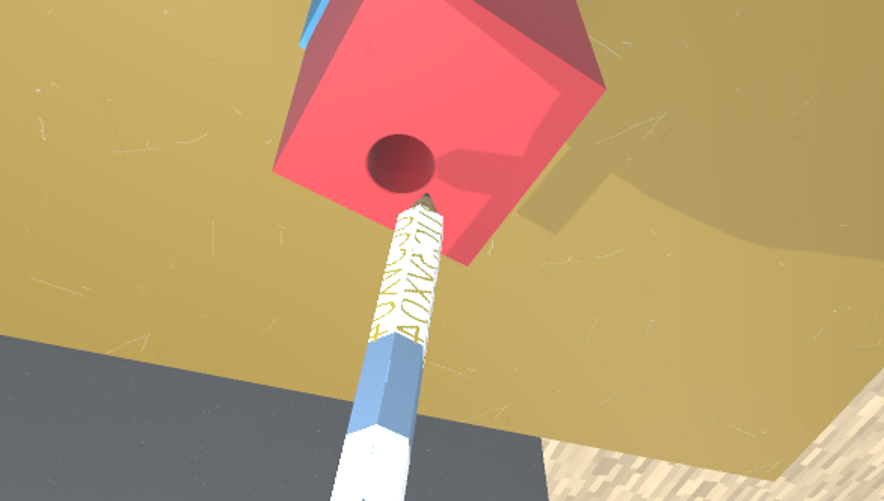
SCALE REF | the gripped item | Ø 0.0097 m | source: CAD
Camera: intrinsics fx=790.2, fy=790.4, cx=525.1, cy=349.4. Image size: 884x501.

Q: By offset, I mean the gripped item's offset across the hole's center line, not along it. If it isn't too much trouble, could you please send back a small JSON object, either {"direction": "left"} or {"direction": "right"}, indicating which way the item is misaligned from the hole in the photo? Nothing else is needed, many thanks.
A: {"direction": "right"}
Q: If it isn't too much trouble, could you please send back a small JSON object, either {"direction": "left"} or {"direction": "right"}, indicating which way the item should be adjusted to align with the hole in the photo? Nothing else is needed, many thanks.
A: {"direction": "left"}
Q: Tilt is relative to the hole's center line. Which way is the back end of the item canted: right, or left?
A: It's canted left.
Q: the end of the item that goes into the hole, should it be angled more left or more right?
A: left
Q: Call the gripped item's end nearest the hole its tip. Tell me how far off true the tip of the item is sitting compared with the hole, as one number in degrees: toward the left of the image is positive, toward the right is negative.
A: -5°
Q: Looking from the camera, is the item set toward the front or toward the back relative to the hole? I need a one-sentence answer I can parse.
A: It is set toward the front.
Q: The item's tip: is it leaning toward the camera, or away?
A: away
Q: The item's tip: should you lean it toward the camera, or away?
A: toward
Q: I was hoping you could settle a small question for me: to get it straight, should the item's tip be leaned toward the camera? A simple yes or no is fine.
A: Yes
